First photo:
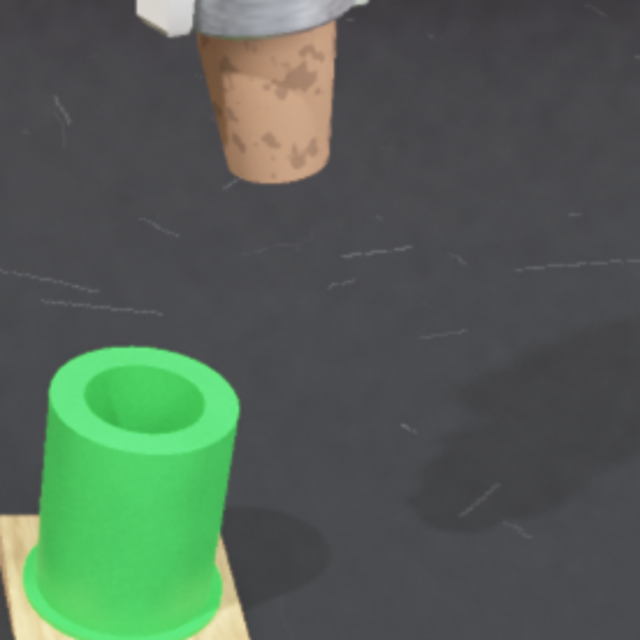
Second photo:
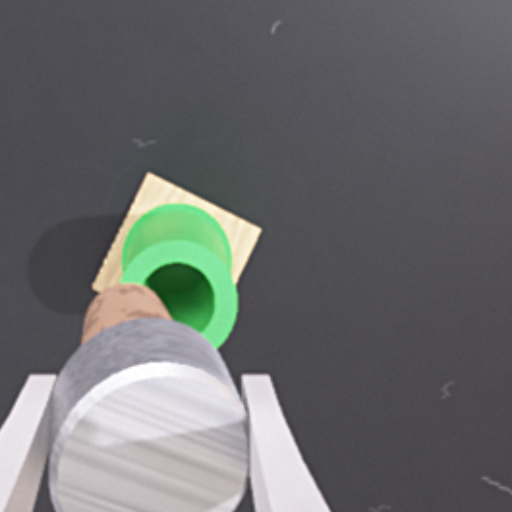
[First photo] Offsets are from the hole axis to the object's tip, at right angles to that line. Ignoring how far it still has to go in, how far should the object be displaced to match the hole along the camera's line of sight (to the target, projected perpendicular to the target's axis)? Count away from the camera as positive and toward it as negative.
+2.9 mm
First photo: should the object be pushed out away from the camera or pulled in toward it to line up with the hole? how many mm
pushed out away from the camera, 2.9 mm
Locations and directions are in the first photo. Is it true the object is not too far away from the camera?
Yes
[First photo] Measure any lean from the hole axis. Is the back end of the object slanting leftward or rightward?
It slants leftward.
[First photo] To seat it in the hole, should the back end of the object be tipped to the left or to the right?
right
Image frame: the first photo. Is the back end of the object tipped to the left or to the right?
left
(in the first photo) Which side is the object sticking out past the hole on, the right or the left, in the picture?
right
